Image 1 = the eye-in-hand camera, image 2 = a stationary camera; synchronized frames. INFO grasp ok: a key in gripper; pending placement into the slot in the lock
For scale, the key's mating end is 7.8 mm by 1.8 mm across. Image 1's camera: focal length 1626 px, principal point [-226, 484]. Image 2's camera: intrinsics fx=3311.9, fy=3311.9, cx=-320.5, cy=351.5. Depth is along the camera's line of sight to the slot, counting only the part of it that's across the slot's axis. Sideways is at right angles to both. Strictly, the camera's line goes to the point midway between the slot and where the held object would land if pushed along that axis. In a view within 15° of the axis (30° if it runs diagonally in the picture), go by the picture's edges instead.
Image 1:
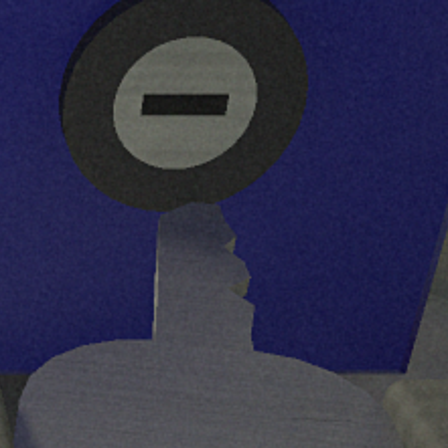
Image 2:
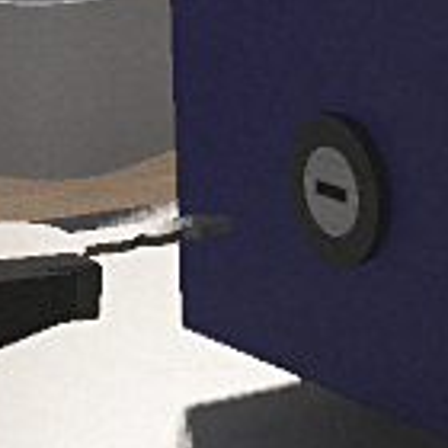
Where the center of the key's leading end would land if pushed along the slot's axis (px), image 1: [166, 125]
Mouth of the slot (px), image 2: [331, 191]
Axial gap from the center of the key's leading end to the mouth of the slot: 17.8 mm
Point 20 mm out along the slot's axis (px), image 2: [219, 214]

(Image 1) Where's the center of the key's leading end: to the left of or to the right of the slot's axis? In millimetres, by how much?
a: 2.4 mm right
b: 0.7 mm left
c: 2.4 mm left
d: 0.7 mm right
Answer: c

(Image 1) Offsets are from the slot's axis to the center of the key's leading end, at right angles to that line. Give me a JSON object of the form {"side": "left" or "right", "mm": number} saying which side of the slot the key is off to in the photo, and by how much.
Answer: {"side": "left", "mm": 2.4}
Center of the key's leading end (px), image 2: [227, 223]
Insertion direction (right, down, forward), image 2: [0.91, -0.19, 0.38]
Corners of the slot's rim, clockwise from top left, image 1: [143, 93], [229, 93], [225, 115], [140, 115]
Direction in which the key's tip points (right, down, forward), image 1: [0.20, -0.61, 0.77]
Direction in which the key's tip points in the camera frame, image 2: [0.97, -0.15, 0.19]
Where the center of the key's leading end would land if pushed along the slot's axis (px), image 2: [325, 203]
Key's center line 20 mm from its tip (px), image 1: [204, 331]
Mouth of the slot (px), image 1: [184, 104]

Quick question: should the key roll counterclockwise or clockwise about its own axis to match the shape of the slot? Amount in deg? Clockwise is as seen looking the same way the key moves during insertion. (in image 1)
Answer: 0°
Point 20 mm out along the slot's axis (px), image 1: [229, 201]

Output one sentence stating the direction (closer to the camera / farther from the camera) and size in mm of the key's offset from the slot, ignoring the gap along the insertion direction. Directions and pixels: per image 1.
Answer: The key is 1.2 mm farther from the camera.

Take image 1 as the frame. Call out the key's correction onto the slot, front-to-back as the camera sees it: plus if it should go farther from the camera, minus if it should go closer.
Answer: -1.2 mm
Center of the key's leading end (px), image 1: [203, 212]

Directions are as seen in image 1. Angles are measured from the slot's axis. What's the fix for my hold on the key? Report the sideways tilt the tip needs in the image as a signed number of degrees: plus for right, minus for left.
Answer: -10°

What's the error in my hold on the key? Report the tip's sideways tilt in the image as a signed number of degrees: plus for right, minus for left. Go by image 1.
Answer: 10°

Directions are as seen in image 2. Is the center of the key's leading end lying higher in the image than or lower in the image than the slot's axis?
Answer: Lower

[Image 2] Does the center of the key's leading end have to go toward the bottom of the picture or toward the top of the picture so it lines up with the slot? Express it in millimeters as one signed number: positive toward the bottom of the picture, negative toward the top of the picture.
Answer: -1.6

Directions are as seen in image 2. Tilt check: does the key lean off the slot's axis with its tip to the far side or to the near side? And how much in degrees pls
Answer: 11° to the near side

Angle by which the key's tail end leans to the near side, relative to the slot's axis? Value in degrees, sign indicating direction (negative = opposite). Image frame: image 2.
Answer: -11
